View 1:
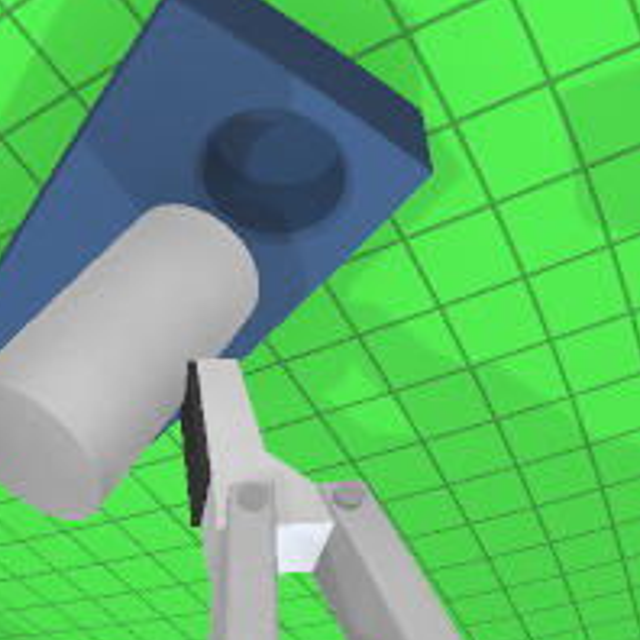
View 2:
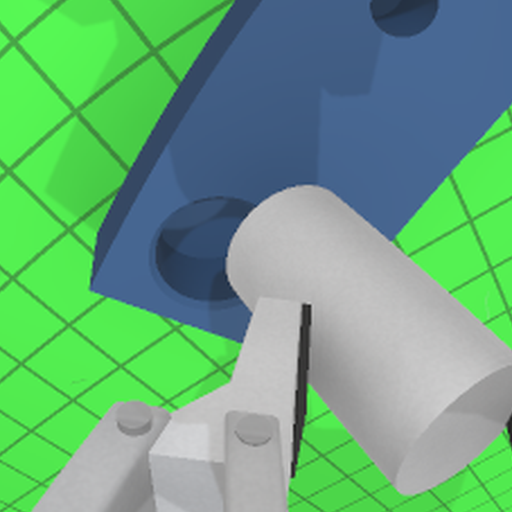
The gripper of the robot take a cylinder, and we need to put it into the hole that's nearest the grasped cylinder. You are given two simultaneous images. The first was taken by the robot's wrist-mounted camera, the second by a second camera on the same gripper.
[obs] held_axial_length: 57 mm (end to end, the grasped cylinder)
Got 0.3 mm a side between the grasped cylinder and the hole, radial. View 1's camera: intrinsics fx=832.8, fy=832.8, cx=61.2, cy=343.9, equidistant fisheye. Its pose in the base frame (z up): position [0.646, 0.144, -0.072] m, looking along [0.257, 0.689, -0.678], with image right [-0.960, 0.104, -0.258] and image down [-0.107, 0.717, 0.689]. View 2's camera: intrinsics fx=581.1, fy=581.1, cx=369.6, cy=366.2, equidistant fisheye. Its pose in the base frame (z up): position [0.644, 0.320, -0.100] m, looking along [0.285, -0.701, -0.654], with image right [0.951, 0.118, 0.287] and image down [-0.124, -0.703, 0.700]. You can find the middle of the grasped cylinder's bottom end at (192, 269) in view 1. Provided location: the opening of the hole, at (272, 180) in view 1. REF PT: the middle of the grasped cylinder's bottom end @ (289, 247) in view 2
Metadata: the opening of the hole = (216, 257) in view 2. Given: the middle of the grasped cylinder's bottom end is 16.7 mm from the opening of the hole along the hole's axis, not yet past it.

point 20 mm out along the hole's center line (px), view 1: (266, 237)
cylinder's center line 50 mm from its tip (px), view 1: (48, 427)
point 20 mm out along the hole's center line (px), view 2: (224, 308)
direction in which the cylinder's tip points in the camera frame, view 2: [-0.59, -0.64, 0.49]
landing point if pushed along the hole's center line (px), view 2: (276, 208)
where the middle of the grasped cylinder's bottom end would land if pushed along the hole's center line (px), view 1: (203, 221)

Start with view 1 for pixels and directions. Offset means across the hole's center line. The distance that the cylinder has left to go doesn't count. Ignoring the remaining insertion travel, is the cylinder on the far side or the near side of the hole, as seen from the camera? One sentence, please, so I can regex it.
It is on the far side.

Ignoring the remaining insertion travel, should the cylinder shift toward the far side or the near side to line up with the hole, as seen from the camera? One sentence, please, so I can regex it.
It should shift toward the near side.

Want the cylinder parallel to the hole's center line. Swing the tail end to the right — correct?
yes

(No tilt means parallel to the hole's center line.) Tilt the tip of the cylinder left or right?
Left

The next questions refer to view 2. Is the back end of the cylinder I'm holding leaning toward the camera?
No.

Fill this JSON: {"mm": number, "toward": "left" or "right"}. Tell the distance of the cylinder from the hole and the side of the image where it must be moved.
{"mm": 16.7, "toward": "left"}
